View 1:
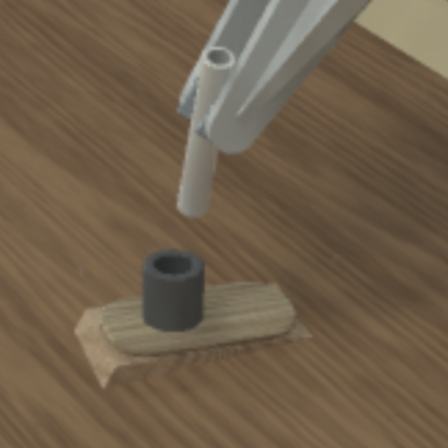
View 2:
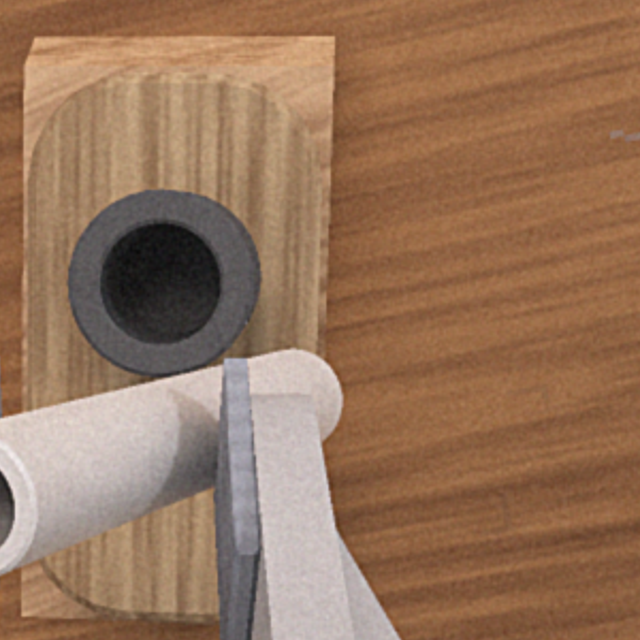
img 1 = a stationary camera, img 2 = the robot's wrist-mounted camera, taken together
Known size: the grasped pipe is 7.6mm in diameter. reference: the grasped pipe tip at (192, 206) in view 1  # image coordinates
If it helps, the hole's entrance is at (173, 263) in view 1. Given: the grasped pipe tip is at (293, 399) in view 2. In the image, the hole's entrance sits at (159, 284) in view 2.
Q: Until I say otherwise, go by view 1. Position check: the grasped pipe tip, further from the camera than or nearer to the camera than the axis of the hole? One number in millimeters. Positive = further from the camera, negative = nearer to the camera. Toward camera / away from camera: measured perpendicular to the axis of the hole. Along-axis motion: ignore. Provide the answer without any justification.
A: 13.0

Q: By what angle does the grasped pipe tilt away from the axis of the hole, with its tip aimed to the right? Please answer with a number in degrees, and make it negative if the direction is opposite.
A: -6

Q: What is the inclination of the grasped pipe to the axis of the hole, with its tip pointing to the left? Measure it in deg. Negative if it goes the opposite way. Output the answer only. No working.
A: 6

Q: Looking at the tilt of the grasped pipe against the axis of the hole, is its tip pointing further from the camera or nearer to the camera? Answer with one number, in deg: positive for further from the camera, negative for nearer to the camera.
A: 17
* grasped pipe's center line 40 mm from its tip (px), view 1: (213, 87)
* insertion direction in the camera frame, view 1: [-0.09, 0.84, 0.53]
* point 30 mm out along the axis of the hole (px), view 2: (116, 304)
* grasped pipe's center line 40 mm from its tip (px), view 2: (54, 477)
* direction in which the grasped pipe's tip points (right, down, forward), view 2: [0.44, -0.14, 0.89]
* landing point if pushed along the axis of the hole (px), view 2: (295, 387)
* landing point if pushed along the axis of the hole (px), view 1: (191, 238)
